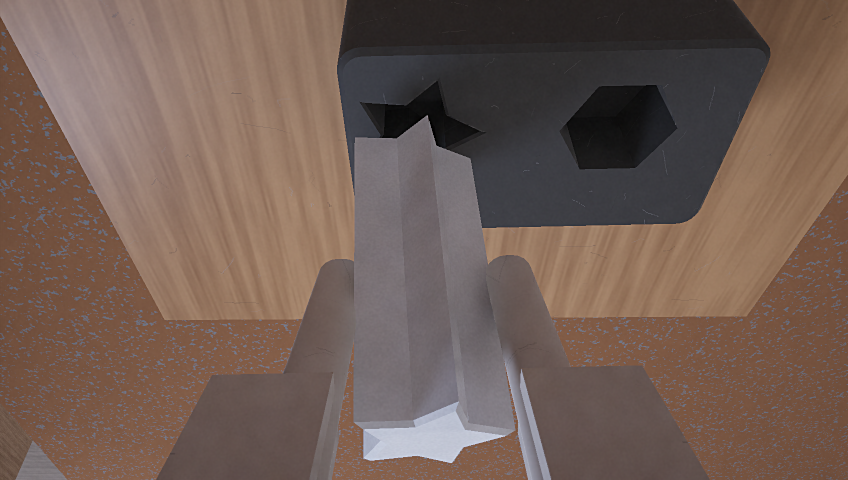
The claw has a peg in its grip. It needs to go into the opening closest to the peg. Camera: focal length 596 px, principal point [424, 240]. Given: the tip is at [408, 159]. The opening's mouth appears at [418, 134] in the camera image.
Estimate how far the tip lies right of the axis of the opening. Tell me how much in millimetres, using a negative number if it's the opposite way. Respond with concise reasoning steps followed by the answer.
Tip at [408, 159], opening at [418, 134]
Gap along the axis ≈ 8.7 mm
Pushed straight in, it lands at [408, 143]
Its miss has a component of 9.6 px left
Scale that way ≈ 2.93 px/mm
Offset = 9.6 / 2.93 = 3.3 mm
So: -3.3
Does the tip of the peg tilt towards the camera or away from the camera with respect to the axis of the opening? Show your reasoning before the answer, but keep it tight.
If it were straight, the peg would be seen about 40° from end-on
It's seen about 44° from end-on
Its back end leans 44 - 40 = 4° away from the camera, so its tip points towards the camera
So: Towards
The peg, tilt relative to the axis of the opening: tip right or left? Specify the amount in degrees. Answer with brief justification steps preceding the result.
Tip at [408, 159]
50 mm back along its center line: [417, 284]
If it were straight, that would be at [408, 276]
The difference has a component of 9.4 px right
At about 3.58 px/mm, that's 9.4 / 3.58 = 2.6 mm
Its back end leans asin(2.6 / 50) = 3° that way, so its tip points left
So: 3° left
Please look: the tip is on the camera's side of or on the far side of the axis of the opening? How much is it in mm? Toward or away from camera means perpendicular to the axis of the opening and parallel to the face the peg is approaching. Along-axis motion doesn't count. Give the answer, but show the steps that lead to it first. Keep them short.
Tip at [408, 159], opening at [418, 134]
Gap along the axis ≈ 8.7 mm
Pushed straight in, it lands at [408, 143]
Its miss has a component of 8.7 px away from the camera
Scale that way ≈ 2.34 px/mm
Offset = 8.7 / 2.34 = 3.7 mm
So: 3.7 mm to the far side
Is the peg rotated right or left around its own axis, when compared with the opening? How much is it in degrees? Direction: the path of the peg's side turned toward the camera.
0°
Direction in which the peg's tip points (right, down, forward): [-0.07, -0.79, 0.61]
